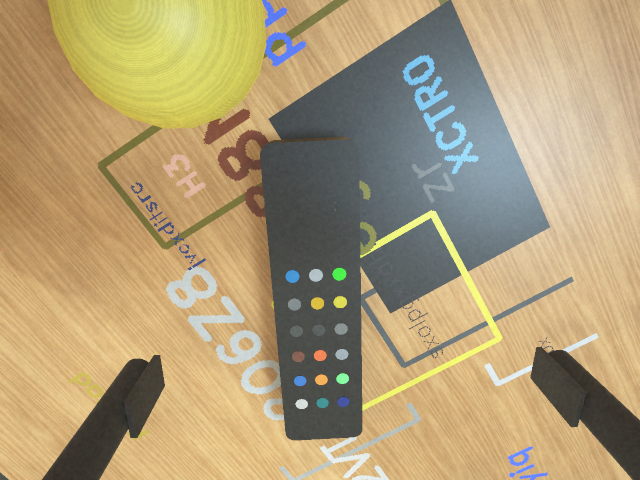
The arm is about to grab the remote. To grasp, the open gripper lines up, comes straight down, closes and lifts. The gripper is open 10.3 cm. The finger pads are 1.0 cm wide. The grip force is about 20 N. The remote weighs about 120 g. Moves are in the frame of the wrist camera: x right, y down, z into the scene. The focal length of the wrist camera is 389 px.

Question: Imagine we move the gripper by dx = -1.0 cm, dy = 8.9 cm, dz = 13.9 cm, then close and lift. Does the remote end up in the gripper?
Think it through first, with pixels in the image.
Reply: Open fingertips: (236, 436) and (397, 432)
Their height above the table: 0.5 cm
Way in: clear.
Between the pads: nothing. They close 0.4 cm to the side of it.
Answer: No.

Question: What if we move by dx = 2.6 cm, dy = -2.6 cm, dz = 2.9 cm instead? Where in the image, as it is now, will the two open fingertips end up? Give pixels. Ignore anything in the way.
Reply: (270, 267) and (561, 262)

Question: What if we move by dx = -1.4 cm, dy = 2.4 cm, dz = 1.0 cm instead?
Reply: (132, 436) and (470, 428)
